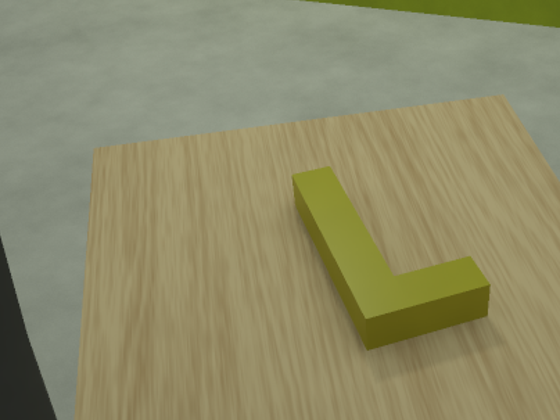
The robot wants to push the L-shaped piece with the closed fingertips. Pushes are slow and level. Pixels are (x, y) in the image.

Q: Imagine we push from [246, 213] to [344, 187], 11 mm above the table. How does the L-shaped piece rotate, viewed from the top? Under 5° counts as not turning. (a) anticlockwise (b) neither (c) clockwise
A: c
